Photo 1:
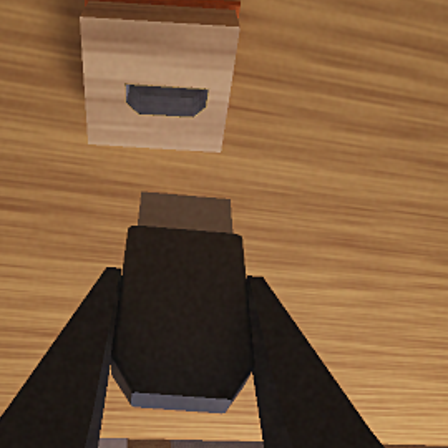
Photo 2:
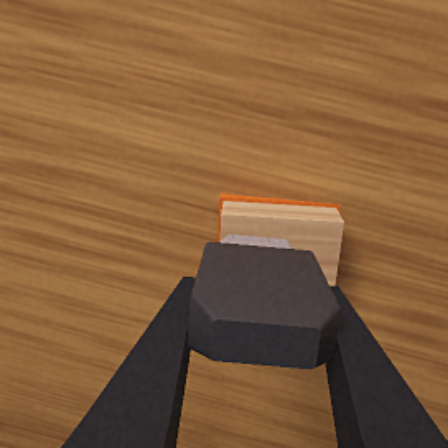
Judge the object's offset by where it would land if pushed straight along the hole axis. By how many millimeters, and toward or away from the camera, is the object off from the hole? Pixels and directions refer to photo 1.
16.4 mm away from the camera.
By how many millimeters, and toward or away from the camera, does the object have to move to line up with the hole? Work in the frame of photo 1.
16.4 mm toward the camera.
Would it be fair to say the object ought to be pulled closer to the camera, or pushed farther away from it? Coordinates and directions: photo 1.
pulled
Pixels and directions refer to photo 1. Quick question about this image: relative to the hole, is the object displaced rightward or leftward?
It's displaced rightward.
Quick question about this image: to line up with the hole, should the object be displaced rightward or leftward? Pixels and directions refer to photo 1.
It should be displaced leftward.
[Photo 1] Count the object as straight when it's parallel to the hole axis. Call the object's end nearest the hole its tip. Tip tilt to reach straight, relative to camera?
7° away from the camera.
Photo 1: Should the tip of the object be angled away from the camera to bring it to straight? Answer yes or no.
yes
